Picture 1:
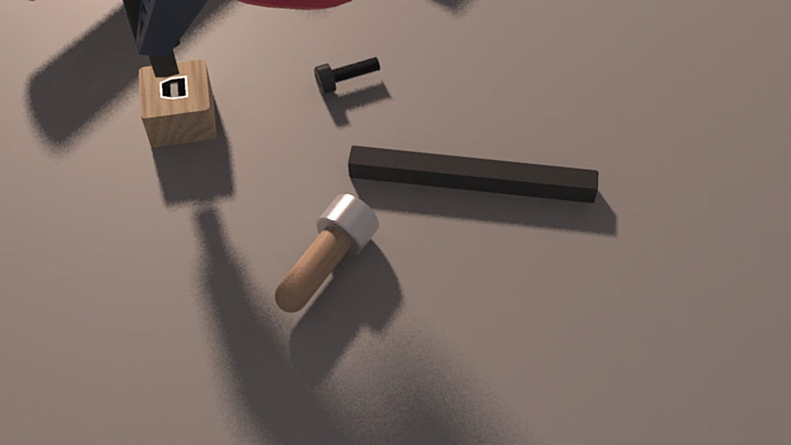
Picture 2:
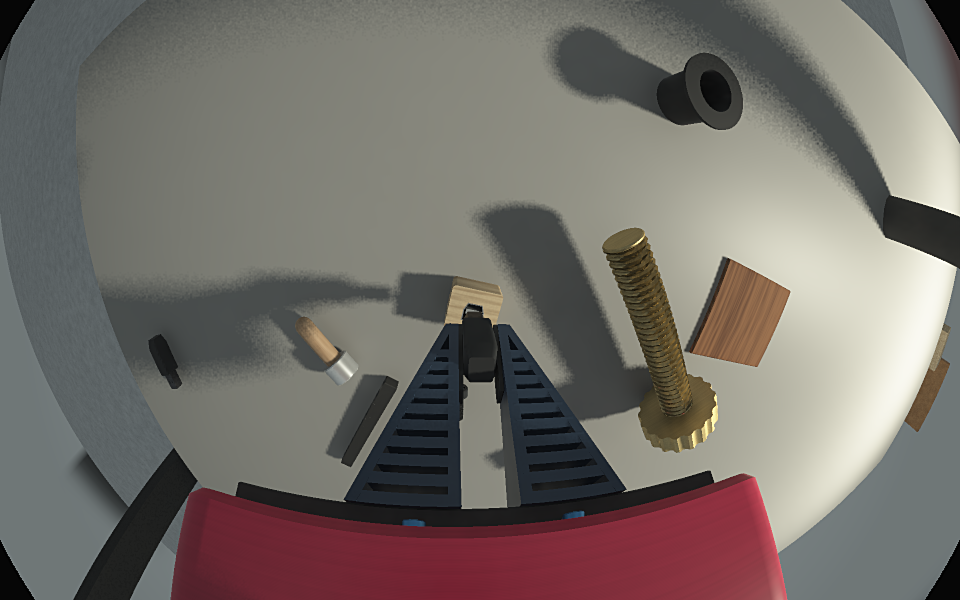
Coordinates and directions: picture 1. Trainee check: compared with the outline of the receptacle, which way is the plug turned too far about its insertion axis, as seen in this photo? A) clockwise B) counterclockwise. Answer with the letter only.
B
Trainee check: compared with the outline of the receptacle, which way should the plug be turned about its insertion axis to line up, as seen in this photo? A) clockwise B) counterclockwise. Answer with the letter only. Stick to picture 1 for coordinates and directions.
A
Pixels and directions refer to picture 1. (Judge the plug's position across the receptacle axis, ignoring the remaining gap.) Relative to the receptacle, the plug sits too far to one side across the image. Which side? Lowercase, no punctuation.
left
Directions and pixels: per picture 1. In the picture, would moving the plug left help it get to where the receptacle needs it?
No
